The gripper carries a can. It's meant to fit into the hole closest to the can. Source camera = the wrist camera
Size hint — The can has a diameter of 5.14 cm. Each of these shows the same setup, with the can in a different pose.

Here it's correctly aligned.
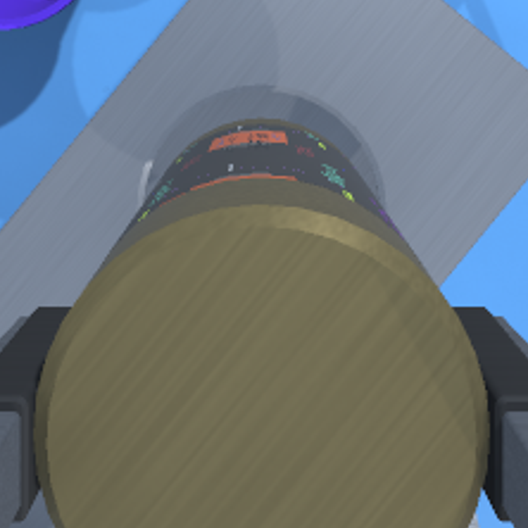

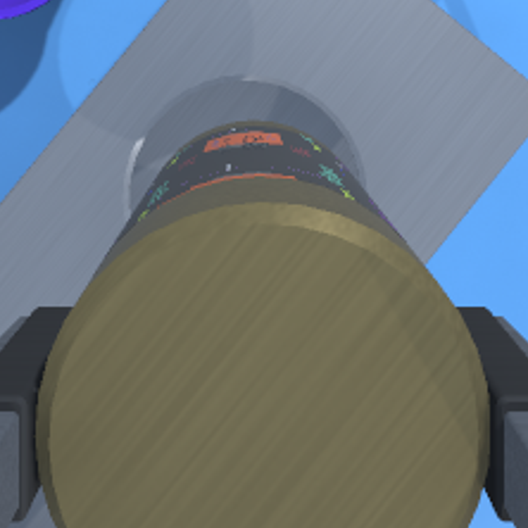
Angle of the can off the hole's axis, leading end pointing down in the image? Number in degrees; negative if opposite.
0
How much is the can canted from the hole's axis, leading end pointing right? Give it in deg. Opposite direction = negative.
0
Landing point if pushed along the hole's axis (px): [252, 209]
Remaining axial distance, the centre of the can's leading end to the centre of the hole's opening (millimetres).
Can't tell exactly when looking along the axis: probably 7 to 30 mm. A side view would settle it.

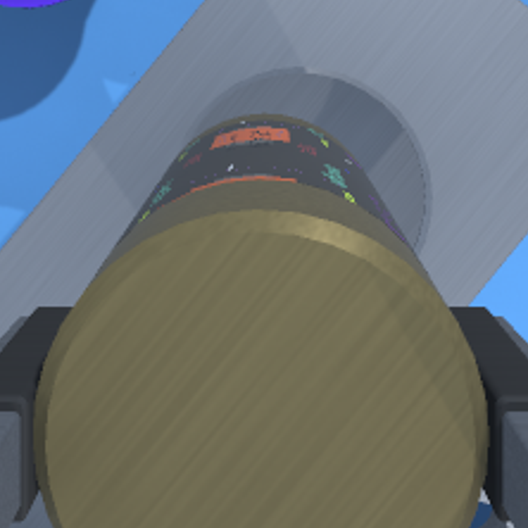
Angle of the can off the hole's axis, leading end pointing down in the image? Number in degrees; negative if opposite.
-1
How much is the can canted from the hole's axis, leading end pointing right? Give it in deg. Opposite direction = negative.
1
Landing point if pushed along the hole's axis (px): [265, 214]
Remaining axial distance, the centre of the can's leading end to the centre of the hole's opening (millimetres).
Can't tell exactly when looking along the axis: probably 0 to 14 mm. A side view would settle it.

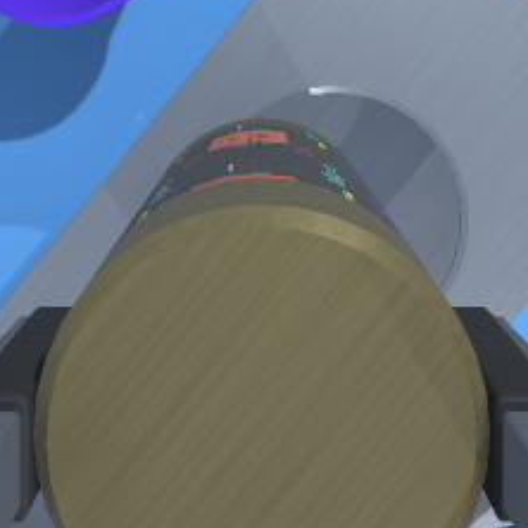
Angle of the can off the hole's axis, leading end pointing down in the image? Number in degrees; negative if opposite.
0
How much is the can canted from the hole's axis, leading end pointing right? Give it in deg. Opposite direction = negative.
1
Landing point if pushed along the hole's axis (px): [261, 223]
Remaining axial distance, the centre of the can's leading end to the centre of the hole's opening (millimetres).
Can't tell exactly when looking along the axis: probably 0 to 10 mm. A side view would settle it.

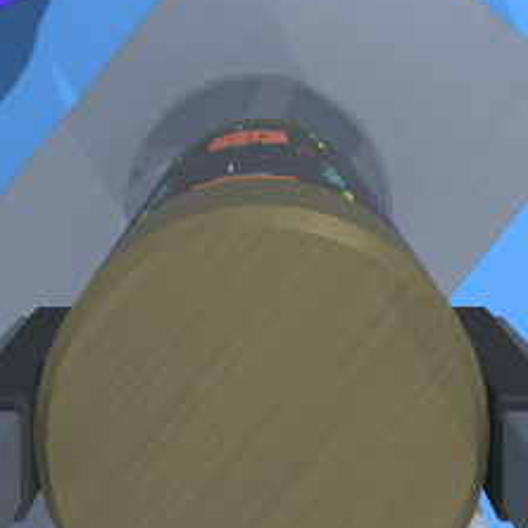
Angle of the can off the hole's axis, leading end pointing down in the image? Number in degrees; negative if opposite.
0
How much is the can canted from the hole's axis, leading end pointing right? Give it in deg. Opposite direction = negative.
0
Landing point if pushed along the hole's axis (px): [261, 226]
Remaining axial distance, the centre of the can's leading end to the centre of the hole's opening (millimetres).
Can't tell exactly when looking along the axis: probably 0 to 7 mm. A side view would settle it.

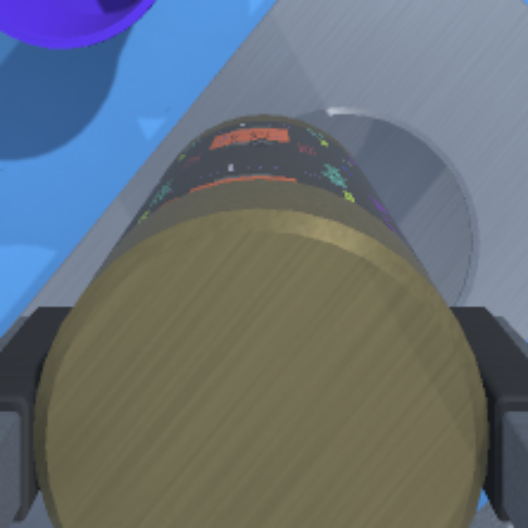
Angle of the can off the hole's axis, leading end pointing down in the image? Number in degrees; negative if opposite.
-1
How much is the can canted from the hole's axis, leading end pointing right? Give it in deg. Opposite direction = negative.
0
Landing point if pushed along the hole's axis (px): [264, 220]
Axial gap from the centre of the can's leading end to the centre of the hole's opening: 4 mm

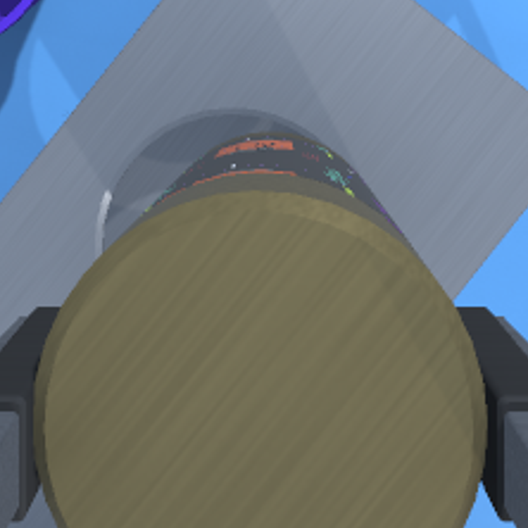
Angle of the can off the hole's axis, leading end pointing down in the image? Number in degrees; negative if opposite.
2
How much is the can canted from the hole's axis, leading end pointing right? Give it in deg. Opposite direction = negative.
1
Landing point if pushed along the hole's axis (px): [271, 241]
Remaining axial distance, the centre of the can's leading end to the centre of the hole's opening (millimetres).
Can't tell exactly when looking along the axis: probably 0 to 6 mm. A side view would settle it.

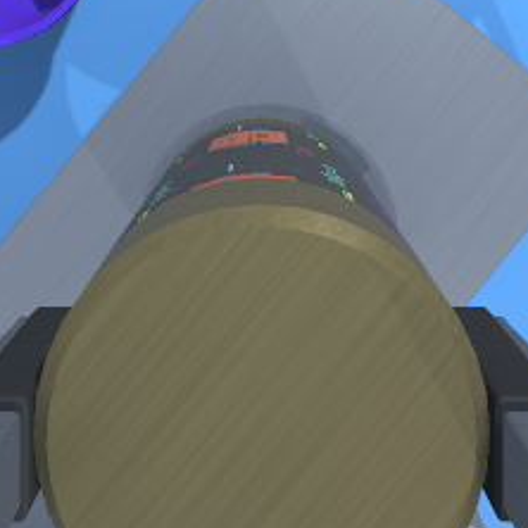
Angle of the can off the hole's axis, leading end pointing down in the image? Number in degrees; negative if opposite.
0
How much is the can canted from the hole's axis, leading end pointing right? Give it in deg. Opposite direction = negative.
0
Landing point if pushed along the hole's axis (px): [261, 220]
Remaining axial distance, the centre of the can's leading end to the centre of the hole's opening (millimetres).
Can't tell exactly when looking along the axis: probably 0 to 13 mm. A side view would settle it.
